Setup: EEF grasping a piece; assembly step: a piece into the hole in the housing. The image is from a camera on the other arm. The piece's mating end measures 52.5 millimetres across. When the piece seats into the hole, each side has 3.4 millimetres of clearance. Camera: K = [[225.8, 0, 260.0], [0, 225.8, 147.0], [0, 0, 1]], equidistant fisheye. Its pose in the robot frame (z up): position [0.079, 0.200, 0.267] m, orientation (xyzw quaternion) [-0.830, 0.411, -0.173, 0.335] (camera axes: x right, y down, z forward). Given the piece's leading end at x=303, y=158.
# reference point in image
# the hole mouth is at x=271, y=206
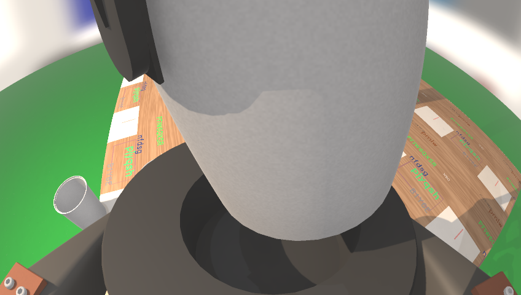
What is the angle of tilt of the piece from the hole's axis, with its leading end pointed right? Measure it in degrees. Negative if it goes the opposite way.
11.6
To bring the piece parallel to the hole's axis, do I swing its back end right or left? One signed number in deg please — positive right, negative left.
11.6
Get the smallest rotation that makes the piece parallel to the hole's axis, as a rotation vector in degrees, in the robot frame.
[7, 11, -3]
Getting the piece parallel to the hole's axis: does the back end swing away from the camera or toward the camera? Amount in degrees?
away, 7.1 degrees
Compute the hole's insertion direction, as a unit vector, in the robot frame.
[-0.17, -0.13, -0.98]
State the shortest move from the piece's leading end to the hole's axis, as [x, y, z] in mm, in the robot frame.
[-8.2, 4.8, 0.8]
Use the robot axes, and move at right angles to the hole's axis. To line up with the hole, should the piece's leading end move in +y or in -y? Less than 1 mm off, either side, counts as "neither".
+y
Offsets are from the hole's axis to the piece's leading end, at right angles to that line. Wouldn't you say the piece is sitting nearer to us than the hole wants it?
No
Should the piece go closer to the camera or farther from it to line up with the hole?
Closer
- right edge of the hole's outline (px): x=360, y=214
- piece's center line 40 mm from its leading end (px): x=281, y=14
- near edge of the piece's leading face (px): x=301, y=240
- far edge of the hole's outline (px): x=280, y=154
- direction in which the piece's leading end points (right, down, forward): [0.21, 0.77, 0.61]
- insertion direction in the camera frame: [-0.01, 0.83, 0.55]
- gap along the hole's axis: 16 mm
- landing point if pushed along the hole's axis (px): x=297, y=197
